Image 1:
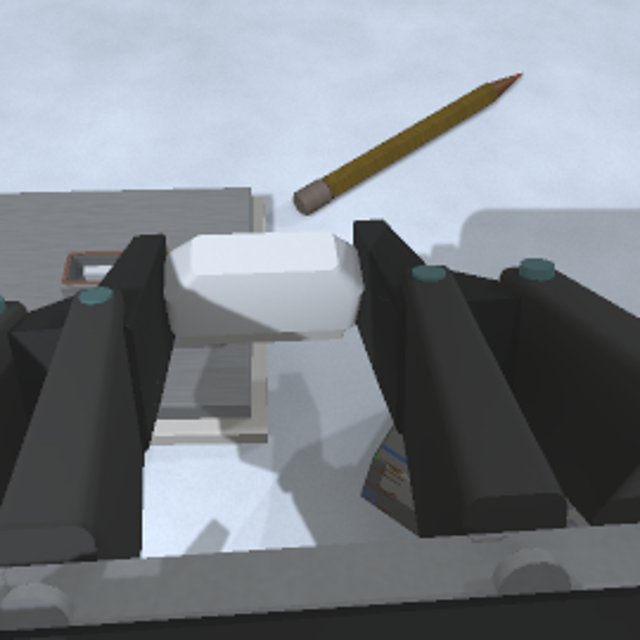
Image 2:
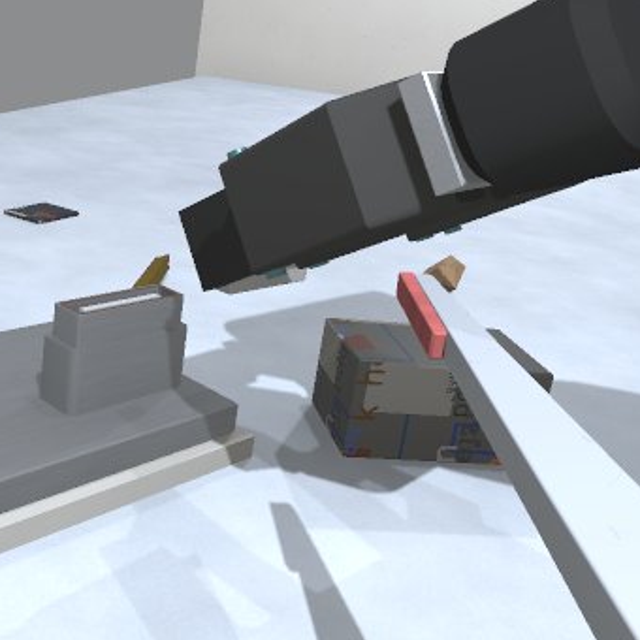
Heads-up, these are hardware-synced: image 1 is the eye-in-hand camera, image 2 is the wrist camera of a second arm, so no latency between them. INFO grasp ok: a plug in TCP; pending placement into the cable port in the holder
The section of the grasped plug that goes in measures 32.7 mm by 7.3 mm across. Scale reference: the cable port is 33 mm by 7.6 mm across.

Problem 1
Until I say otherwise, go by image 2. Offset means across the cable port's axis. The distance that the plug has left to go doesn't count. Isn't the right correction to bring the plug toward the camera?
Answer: Yes
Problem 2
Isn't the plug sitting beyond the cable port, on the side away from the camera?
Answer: Yes
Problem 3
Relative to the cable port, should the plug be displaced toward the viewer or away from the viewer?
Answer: Toward the viewer
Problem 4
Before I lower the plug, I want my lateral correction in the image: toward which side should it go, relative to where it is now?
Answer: The left.
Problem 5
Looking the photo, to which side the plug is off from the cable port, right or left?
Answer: Right
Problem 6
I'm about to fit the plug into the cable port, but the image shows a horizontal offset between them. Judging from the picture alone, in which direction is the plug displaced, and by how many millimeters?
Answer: Right, 35.6 mm.
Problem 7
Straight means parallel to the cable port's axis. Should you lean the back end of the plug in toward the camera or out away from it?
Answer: toward
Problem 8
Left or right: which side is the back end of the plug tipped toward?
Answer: Right
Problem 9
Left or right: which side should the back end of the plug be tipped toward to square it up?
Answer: Left
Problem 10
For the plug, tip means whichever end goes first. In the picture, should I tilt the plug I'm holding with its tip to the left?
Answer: No
